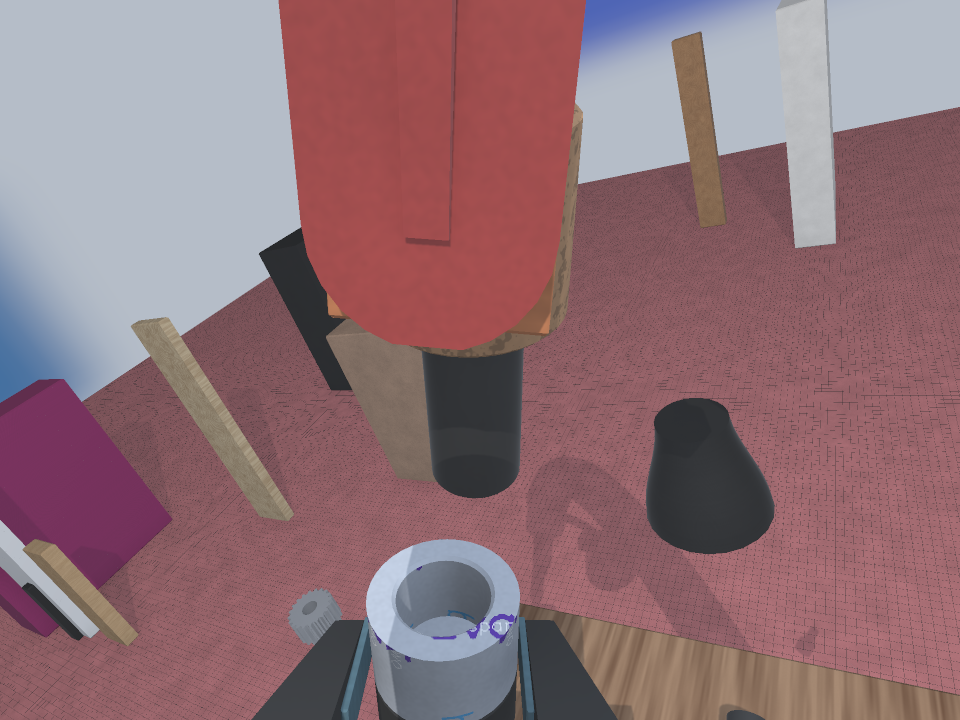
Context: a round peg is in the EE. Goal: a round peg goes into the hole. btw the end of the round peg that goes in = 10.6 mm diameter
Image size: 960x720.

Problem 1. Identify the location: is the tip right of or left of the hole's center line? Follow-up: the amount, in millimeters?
right, 4.6 mm

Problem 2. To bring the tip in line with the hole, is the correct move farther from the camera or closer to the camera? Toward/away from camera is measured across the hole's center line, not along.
farther

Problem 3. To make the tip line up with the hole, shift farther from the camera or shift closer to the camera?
farther
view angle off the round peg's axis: 43.6 deg

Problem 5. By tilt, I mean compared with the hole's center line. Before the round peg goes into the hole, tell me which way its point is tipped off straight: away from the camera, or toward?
Away

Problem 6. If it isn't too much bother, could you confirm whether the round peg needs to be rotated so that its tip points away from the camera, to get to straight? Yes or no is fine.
No
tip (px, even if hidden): [476, 472]
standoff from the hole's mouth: 23.5 mm

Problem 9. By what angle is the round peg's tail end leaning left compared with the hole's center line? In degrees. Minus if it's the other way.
1.3

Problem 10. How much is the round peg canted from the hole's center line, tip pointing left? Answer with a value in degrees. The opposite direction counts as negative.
-1.3
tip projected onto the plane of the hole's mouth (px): [476, 609]
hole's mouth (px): [443, 593]
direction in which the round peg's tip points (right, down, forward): [0.01, 0.81, 0.58]
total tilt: 9.9 deg
